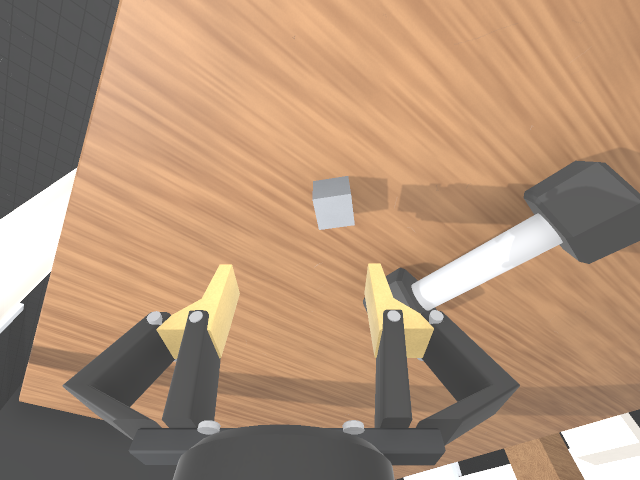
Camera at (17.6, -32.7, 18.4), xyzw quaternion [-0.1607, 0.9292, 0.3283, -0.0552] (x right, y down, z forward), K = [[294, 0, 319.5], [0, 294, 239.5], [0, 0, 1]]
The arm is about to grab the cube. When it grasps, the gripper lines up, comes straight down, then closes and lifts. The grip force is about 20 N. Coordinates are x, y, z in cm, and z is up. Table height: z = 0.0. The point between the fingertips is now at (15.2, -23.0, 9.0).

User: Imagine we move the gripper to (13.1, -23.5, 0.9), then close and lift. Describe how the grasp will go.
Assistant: It's held firmly, and lifts cleanly.

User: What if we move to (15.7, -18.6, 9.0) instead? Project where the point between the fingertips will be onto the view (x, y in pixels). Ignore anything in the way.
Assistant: (267, 330)

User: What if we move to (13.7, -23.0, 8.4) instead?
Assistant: (329, 277)

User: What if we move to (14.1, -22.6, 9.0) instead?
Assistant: (320, 290)

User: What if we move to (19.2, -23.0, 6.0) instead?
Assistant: (228, 218)

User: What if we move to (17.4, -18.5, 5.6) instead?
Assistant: (247, 278)

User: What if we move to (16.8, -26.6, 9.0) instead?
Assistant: (288, 208)

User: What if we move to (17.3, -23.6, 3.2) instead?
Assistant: (274, 192)

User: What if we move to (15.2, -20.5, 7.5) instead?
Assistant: (288, 289)
